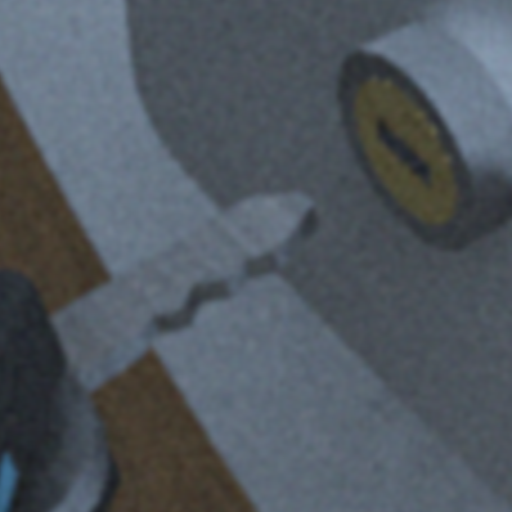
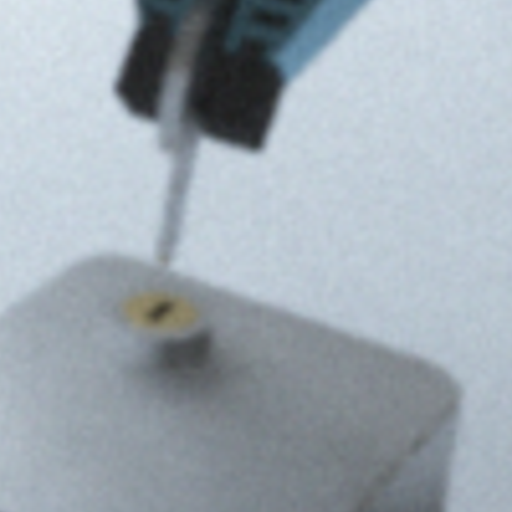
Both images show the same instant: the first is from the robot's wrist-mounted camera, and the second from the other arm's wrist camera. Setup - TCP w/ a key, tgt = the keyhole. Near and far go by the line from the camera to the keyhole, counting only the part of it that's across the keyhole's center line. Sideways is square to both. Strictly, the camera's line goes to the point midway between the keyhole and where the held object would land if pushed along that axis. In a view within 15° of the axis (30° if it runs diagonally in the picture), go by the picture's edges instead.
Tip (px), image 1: (308, 207)
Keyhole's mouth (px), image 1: (404, 152)
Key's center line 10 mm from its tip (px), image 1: (197, 276)
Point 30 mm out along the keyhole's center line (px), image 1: (67, 333)
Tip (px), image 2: (165, 261)
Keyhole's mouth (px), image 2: (160, 311)
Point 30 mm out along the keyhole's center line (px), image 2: (173, 142)
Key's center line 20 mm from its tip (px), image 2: (186, 151)
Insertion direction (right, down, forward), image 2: [-0.02, 0.90, 0.44]
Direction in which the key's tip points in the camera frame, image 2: [-0.10, 0.86, 0.50]
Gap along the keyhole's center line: 9.2 mm
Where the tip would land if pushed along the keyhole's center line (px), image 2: (161, 311)
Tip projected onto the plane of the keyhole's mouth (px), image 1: (405, 154)
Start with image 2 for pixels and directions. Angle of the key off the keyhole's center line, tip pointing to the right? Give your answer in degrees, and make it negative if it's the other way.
-5
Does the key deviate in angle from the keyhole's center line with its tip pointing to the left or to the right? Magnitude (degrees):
Left, 5°
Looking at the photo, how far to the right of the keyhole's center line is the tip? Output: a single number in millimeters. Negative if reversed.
0.2
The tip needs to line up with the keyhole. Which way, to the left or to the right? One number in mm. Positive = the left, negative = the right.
0.2
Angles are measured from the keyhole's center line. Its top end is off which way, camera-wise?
Toward the camera.
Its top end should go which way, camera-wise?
Away from the camera.
